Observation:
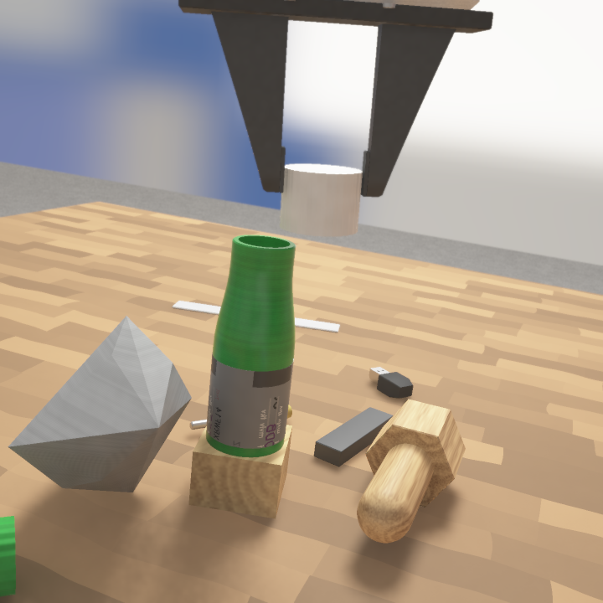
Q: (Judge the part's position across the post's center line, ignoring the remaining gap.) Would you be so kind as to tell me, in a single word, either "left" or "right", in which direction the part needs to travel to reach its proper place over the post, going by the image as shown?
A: left

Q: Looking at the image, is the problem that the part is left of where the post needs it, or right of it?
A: It's right of it.

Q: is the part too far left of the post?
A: no

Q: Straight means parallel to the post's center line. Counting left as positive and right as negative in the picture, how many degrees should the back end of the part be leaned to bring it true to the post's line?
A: -3°

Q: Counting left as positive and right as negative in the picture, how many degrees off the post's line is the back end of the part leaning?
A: 3°

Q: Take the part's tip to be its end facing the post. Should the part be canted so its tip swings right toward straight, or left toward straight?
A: Left
